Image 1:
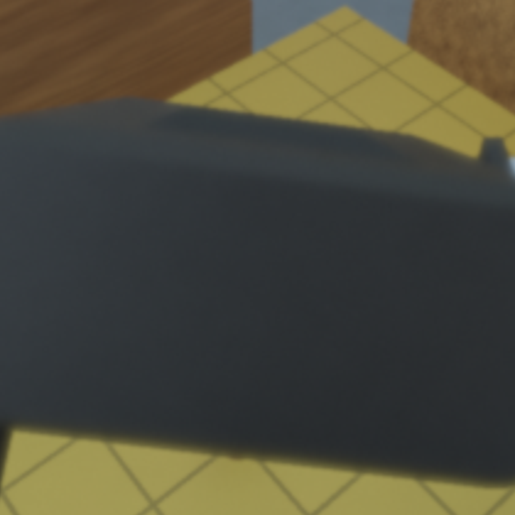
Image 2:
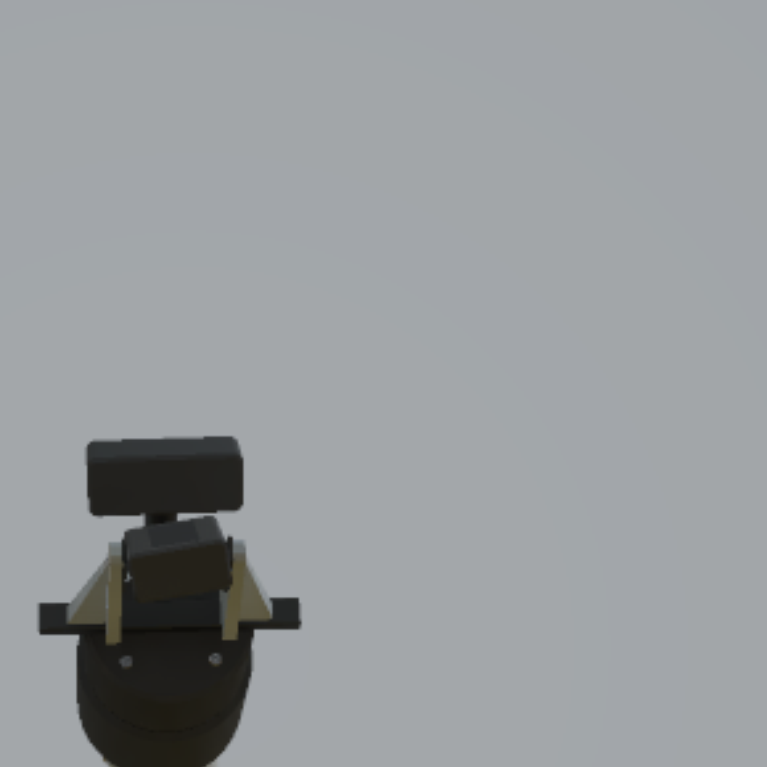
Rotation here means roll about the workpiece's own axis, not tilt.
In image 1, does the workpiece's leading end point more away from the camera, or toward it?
Away
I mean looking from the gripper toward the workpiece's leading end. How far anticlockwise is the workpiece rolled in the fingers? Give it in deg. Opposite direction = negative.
-9
